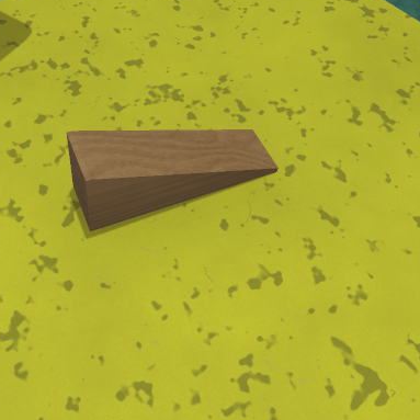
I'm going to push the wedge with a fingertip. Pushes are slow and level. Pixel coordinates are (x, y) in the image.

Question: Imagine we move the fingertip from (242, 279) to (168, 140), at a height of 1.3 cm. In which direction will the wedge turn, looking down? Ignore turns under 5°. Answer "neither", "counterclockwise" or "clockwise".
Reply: counterclockwise
